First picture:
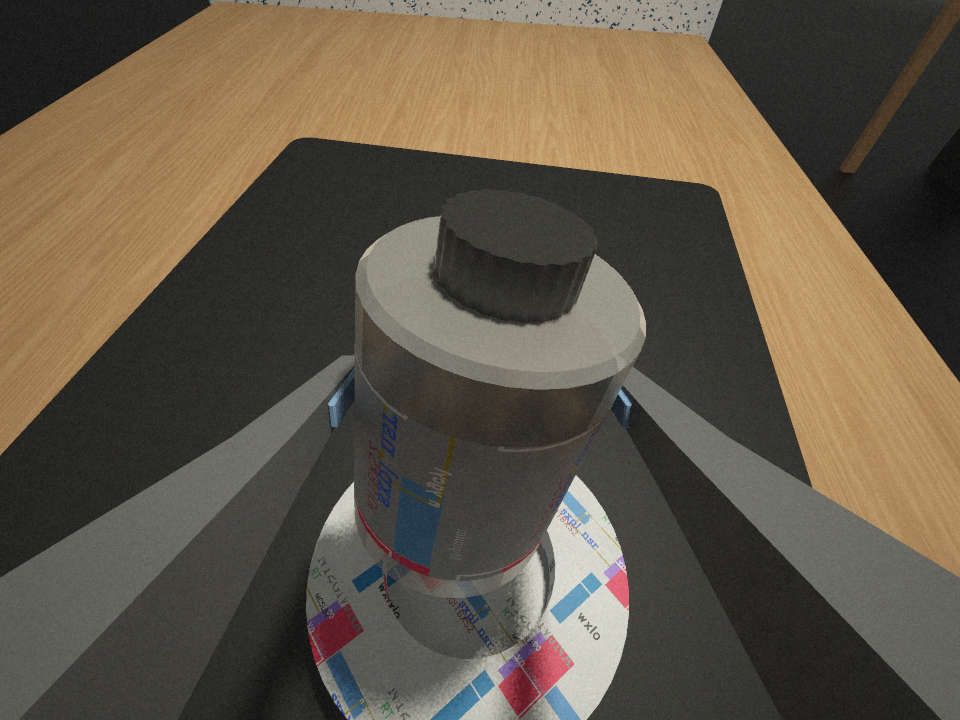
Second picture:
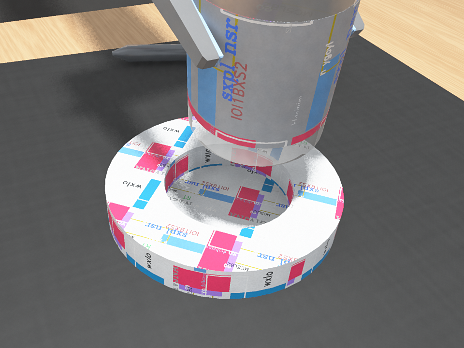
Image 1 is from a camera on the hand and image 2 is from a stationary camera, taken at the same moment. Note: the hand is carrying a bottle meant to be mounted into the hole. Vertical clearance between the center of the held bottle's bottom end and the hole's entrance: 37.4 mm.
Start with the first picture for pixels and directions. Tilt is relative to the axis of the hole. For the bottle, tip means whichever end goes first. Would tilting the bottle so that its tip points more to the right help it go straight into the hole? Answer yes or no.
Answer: yes
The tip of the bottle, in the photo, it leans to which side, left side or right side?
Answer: left
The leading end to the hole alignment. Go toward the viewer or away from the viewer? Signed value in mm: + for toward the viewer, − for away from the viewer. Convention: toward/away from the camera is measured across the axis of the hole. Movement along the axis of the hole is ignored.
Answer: 4.9
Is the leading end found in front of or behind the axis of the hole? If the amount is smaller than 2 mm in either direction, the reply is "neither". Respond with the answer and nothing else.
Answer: Behind
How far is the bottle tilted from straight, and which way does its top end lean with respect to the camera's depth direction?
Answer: 8 degrees, top end away from the camera
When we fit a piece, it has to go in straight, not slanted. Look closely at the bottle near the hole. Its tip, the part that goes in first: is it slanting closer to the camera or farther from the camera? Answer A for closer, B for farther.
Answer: A
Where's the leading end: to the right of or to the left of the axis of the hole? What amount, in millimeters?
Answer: 7.0 mm left
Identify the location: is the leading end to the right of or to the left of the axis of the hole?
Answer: Left
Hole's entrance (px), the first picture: [469, 558]
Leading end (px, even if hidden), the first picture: [450, 503]
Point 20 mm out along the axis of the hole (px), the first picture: [471, 539]
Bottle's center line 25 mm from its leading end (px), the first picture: [462, 456]
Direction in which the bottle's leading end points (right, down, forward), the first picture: [-0.18, 0.74, 0.65]
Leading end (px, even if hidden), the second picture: [255, 118]
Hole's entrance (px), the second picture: [229, 181]
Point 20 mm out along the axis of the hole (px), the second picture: [233, 148]
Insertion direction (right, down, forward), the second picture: [-0.08, 0.77, 0.63]
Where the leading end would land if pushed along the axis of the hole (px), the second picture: [247, 182]
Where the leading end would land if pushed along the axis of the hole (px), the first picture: [451, 544]
